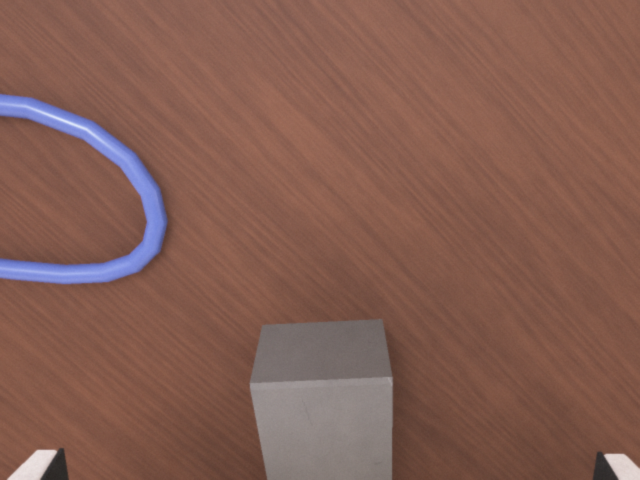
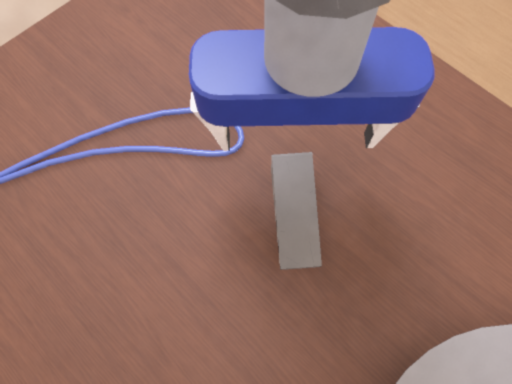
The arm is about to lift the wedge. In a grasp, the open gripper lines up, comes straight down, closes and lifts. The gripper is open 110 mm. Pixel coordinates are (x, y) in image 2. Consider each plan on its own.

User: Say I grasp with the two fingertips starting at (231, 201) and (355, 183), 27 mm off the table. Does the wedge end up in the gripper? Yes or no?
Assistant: No

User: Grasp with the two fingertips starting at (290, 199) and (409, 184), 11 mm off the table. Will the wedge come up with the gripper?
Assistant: No.

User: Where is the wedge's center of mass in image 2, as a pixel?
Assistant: (294, 198)

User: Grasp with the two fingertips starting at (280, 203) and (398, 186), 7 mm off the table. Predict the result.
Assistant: A finger hits the wedge on the way in.

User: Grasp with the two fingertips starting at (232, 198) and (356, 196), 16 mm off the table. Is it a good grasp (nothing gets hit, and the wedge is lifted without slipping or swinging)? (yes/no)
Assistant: yes

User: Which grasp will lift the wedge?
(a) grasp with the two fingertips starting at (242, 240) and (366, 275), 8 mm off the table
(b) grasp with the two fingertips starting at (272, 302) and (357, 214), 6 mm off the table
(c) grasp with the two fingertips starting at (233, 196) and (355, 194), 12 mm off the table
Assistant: (c)

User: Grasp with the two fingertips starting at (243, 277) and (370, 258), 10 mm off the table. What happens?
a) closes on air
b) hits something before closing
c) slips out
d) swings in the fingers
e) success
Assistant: a
